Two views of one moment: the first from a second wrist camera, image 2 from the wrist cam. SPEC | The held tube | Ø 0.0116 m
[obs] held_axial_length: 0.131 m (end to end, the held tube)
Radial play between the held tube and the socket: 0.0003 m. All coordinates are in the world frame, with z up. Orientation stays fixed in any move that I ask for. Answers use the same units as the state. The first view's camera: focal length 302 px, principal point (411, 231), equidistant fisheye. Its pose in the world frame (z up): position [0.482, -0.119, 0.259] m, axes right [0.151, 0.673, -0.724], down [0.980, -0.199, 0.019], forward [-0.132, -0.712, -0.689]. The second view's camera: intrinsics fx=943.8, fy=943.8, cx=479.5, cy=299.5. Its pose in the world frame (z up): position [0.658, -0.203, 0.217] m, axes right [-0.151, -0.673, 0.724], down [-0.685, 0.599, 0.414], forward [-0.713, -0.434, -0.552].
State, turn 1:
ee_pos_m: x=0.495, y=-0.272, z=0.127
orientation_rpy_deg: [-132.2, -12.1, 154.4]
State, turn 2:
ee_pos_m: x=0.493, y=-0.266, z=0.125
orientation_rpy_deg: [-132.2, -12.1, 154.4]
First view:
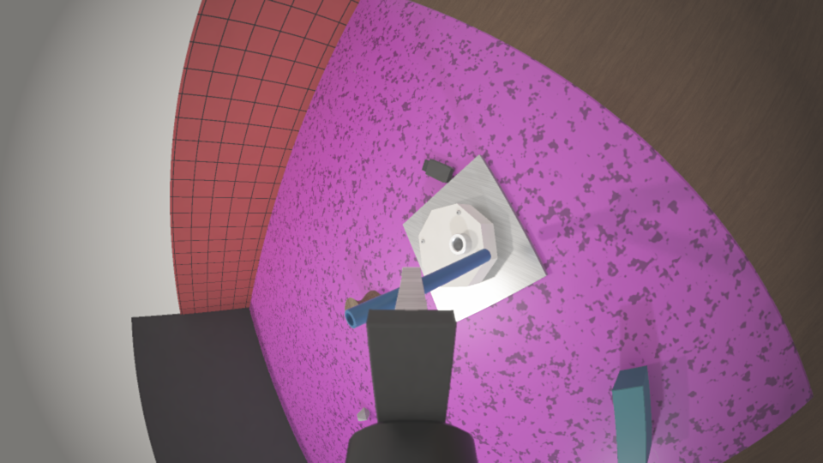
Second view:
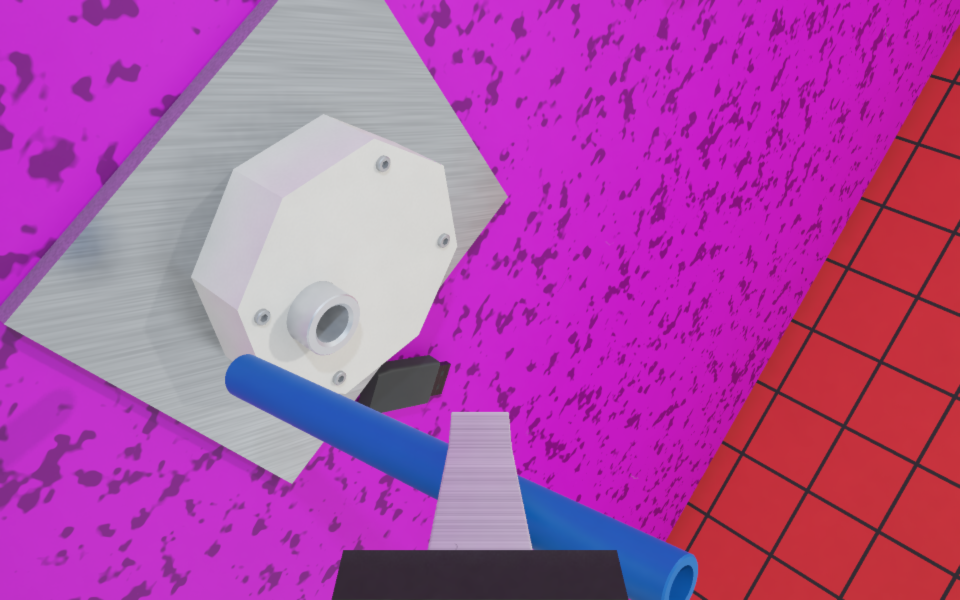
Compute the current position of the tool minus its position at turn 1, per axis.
x=-0.002, y=0.006, z=-0.002
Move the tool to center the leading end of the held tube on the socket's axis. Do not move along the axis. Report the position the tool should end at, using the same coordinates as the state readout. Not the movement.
x=0.478, y=-0.299, z=0.125
